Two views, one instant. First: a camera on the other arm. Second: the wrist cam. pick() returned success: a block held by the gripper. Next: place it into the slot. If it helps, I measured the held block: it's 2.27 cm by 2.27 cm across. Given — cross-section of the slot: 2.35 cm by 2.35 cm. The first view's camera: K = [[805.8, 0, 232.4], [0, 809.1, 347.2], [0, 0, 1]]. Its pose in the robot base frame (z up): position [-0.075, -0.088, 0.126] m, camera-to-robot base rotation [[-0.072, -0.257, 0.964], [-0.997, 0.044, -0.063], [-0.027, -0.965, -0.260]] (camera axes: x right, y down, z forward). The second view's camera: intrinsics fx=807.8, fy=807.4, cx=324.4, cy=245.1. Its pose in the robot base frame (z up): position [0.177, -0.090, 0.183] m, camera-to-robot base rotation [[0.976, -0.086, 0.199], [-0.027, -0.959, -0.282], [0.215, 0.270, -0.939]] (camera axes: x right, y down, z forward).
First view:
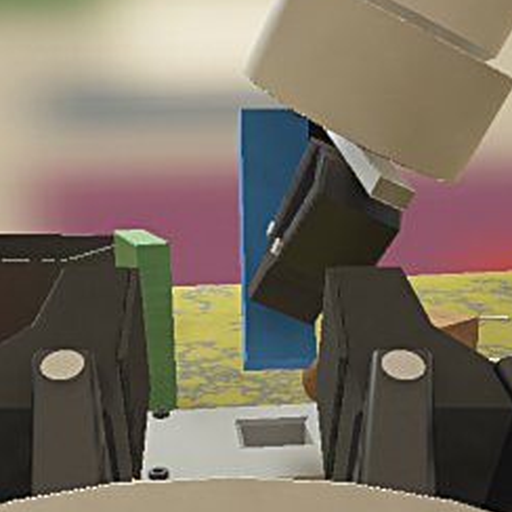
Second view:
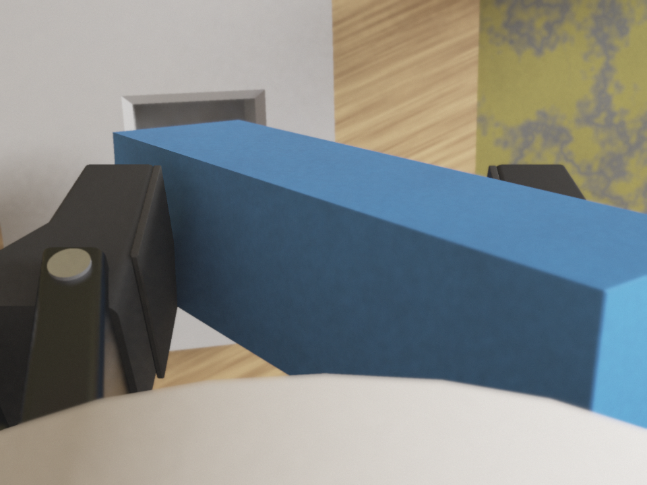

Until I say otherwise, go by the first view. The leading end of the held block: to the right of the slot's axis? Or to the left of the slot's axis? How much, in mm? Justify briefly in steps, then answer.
Tip at (278, 364), slot at (276, 431)
Gap along the axis ≈ 25.4 mm
Pushed straight in, it lands at (279, 436)
Its miss has a component of 3.0 px to the right
Scale that way ≈ 2.92 px/mm
Offset = 3.0 / 2.92 = 1.0 mm
=> right, 1.0 mm

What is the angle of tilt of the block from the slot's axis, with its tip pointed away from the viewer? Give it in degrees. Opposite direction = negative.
-26

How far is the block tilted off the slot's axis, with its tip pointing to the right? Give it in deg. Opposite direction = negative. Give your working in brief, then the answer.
Tip at (278, 364)
50 mm back along its center line: (274, 220)
If it were straight, that would be at (276, 212)
The difference has a component of 2.4 px to the left
At about 3.03 px/mm, that's 2.4 / 3.03 = 0.8 mm
Its back end leans asin(0.8 / 50) = 1° that way, so its tip points to the right
=> +1

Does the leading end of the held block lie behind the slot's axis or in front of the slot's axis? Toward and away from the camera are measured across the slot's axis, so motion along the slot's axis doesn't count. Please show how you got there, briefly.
Tip at (278, 364), slot at (276, 431)
Gap along the axis ≈ 25.4 mm
Pushed straight in, it lands at (279, 436)
Its miss has a component of 4.9 px toward the viewer
Scale that way ≈ 1.06 px/mm
Offset = 4.9 / 1.06 = 4.6 mm
=> in front

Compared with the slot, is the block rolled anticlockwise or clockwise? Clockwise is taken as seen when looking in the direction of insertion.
clockwise
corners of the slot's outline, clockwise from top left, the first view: (239, 421), (304, 418), (315, 442), (245, 446)
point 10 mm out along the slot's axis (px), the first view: (276, 404)
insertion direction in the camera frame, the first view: [0.03, 0.97, 0.26]
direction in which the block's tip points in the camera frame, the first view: [0.02, 0.98, -0.19]
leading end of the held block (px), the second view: (181, 194)
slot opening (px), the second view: (199, 162)
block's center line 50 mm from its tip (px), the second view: (385, 275)
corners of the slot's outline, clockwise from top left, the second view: (132, 105), (256, 99), (261, 216), (143, 225)
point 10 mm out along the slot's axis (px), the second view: (203, 172)
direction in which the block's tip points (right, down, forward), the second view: [-0.62, -0.24, 0.75]
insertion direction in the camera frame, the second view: [-0.21, -0.27, 0.94]
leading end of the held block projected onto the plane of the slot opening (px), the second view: (175, 166)

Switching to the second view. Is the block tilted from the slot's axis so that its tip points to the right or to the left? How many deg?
left, 26°

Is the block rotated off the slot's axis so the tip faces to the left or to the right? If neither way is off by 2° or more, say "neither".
left
